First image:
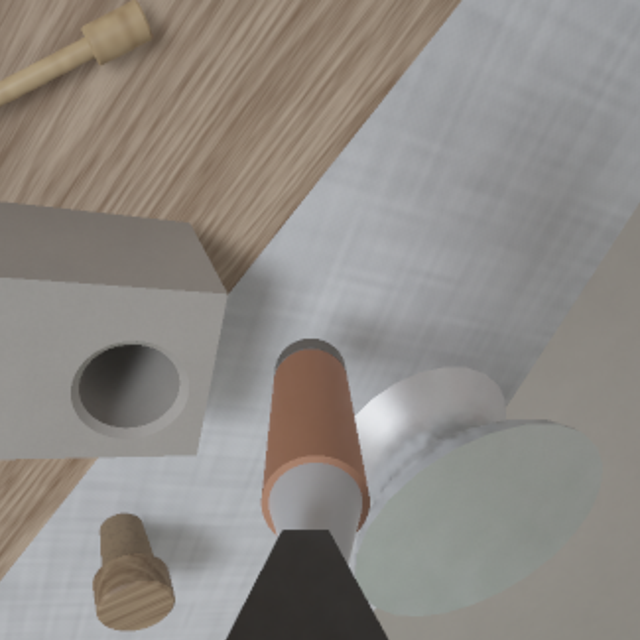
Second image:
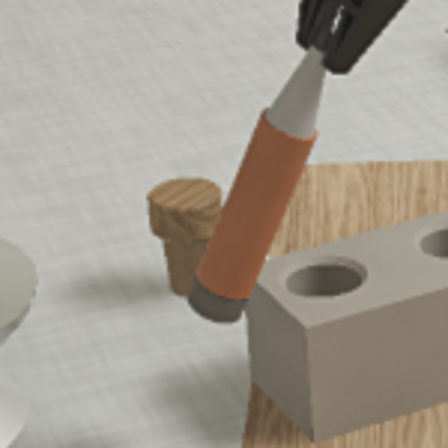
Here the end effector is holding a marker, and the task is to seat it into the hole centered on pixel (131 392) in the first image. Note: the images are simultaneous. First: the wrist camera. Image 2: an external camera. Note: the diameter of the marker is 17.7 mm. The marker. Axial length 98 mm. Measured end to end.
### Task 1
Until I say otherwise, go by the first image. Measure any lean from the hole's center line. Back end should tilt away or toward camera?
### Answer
away

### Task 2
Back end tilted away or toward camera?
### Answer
toward

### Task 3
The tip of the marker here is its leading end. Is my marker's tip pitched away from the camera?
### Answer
Yes.

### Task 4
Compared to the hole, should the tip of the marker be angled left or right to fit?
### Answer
Left.

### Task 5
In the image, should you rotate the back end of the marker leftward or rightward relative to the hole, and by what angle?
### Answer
Rightward, 13°

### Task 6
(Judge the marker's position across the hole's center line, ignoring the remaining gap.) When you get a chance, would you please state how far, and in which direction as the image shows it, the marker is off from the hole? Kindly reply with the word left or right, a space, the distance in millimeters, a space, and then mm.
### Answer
right 42 mm

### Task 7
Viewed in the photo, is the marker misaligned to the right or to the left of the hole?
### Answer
Right

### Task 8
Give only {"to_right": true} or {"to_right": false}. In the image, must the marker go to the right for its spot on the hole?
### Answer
{"to_right": false}
